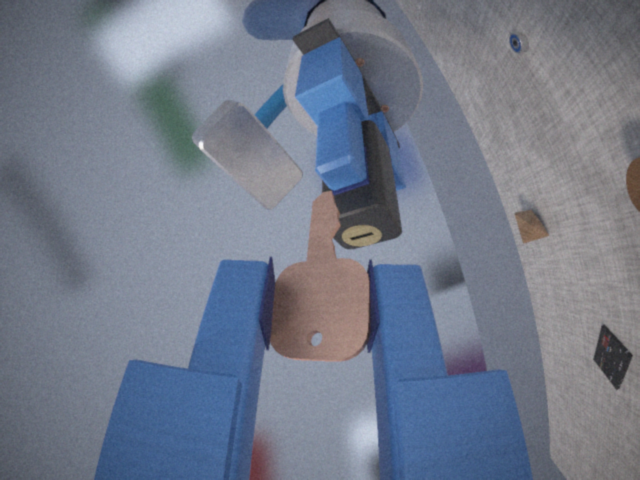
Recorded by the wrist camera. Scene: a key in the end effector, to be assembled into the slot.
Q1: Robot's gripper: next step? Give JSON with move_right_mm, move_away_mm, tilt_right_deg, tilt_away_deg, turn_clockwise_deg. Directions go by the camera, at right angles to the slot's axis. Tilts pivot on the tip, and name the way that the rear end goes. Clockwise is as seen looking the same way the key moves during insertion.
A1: {"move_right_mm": 10.9, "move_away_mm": 25.9, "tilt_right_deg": 3, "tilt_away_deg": -2, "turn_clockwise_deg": -10}
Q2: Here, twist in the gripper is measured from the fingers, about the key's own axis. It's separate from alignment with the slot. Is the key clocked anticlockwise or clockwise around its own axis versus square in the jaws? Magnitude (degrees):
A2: Anticlockwise, 21°
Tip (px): (328, 193)
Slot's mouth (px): (361, 236)
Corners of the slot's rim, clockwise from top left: (349, 237), (371, 231), (374, 234), (352, 240)
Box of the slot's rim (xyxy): [349, 231, 374, 240]
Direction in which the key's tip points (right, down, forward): [0.08, -0.88, 0.48]
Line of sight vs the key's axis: 53°
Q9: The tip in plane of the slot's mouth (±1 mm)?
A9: Yes
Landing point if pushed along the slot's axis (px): (328, 192)
